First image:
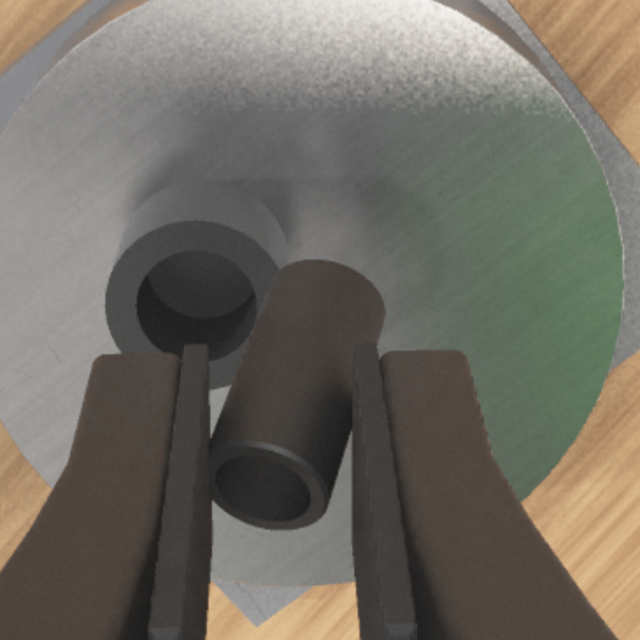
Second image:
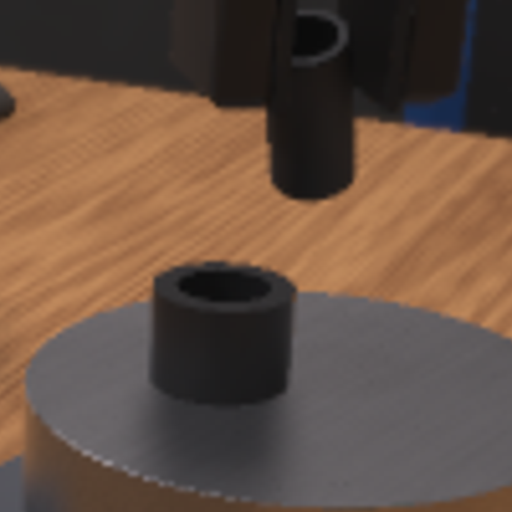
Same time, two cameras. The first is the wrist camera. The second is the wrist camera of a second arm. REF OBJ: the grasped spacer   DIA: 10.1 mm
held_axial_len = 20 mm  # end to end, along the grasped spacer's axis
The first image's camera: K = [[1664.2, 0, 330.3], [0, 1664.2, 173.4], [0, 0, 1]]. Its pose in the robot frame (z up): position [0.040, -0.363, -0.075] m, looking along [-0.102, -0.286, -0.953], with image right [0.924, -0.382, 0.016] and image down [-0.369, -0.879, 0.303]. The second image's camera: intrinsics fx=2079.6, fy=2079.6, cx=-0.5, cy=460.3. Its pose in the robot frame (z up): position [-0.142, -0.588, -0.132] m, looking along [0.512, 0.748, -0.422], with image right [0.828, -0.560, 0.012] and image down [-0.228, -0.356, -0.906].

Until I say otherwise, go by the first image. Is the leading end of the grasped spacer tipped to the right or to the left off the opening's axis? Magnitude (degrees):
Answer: Right, 12.8°
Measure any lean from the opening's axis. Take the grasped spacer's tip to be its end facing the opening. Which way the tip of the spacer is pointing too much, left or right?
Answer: It points too much to the right.
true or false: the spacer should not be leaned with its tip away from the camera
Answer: false
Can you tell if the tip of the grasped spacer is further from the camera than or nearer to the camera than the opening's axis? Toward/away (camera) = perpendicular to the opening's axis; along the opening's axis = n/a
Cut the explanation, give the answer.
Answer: Nearer
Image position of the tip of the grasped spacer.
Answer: (327, 304)
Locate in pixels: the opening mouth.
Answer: (196, 307)
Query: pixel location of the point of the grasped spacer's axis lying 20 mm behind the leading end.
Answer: (263, 486)
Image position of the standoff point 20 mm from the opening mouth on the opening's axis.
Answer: (181, 401)
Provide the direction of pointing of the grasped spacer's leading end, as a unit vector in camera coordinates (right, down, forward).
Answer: [0.24, -0.63, 0.74]
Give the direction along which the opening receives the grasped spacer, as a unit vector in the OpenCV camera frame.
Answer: [-0.02, -0.30, 0.95]
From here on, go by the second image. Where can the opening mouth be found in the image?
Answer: (224, 286)
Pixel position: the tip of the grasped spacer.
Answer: (313, 172)
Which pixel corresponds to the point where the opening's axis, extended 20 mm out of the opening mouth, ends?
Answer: (234, 119)
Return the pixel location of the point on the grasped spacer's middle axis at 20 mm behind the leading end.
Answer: (305, 38)
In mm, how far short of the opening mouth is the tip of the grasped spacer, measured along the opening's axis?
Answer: 12 mm
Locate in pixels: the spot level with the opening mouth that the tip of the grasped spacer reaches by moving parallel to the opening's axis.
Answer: (305, 266)
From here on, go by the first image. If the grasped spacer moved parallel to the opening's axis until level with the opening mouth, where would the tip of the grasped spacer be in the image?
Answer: (325, 255)
